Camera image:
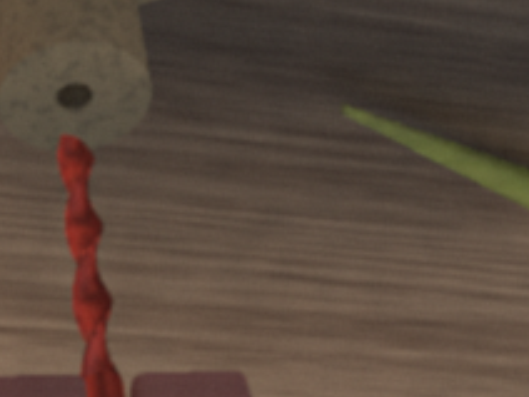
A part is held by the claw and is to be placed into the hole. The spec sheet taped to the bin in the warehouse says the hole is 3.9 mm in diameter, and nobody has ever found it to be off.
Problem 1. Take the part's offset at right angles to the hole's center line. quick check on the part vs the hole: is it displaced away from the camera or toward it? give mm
toward the camera, 4 mm
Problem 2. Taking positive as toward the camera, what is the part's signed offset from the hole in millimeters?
+4 mm
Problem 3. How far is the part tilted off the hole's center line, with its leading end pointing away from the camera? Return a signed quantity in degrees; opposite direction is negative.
5
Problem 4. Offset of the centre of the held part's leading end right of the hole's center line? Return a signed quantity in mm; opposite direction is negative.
-1
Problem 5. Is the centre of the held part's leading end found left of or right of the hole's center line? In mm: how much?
Left, 1 mm
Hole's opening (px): (74, 98)
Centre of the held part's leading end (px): (74, 143)
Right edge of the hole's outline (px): (93, 95)
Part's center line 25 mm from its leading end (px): (97, 342)
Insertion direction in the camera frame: [-0.11, -0.60, 0.79]
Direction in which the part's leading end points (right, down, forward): [-0.10, -0.53, 0.84]
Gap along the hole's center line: 10 mm
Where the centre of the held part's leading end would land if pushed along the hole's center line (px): (66, 74)
